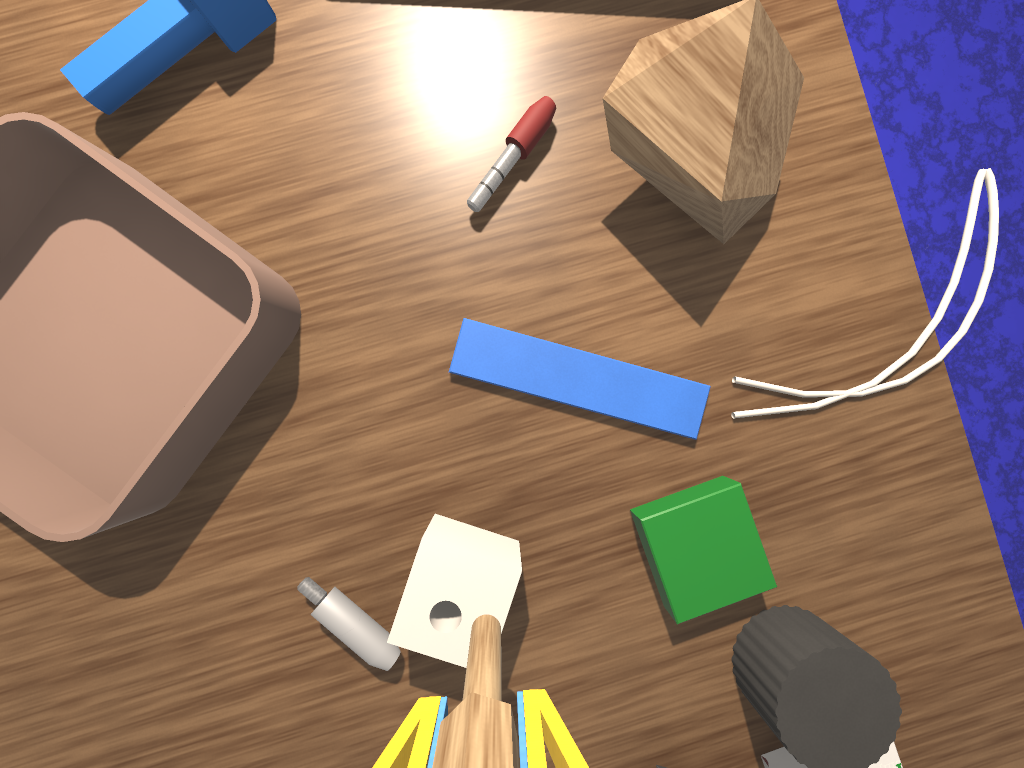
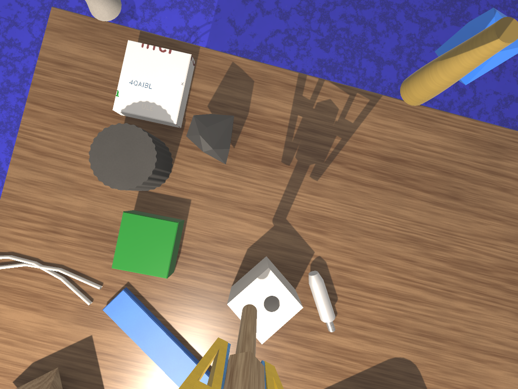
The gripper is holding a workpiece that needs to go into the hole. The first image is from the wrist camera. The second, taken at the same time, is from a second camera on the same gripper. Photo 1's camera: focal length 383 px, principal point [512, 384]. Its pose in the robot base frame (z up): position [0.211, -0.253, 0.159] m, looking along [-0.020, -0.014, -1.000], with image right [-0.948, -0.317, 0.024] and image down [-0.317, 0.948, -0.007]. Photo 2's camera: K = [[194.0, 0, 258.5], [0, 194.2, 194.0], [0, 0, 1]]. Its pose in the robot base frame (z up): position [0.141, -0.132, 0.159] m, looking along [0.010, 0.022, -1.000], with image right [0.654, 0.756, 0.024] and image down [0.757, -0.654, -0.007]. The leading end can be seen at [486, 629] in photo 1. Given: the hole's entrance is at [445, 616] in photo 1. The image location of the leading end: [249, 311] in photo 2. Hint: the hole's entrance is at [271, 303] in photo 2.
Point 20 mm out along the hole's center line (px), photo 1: [435, 657]
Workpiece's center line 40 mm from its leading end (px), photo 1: [479, 742]
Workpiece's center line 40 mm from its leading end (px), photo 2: [243, 375]
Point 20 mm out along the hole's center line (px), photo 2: [274, 322]
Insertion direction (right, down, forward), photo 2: [-0.02, 0.01, 1.00]
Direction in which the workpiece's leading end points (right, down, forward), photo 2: [0.01, -0.04, 1.00]
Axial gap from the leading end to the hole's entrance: 14.6 mm
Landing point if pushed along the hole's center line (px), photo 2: [250, 298]
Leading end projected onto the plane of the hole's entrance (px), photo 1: [488, 603]
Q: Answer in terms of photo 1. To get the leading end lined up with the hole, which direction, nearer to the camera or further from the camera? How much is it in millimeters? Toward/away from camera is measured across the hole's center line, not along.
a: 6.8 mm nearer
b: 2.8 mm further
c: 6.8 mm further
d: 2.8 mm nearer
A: c
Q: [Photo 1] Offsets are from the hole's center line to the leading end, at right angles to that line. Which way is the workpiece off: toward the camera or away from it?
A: Toward the camera, 6.8 mm.
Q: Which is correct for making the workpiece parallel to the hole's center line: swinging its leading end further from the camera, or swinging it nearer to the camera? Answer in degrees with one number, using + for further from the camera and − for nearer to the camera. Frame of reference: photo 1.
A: -3
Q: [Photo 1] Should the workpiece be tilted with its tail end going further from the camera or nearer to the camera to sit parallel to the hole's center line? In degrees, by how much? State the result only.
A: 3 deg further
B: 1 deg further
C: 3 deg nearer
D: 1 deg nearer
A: A
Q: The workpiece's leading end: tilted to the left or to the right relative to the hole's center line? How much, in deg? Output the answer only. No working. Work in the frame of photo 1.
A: 0 deg
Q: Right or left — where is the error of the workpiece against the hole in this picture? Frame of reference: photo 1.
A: Right
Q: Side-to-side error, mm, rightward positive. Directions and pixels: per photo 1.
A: 13.7 mm
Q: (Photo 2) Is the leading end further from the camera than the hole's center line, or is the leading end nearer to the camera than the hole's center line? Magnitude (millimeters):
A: Nearer, 4.5 mm
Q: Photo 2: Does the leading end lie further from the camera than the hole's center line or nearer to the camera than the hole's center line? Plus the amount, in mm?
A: Nearer, 4.5 mm
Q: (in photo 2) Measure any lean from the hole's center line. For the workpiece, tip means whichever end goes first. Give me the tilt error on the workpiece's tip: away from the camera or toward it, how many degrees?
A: Toward the camera, 2°
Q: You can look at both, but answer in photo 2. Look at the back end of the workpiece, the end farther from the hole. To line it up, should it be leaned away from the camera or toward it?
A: Toward it
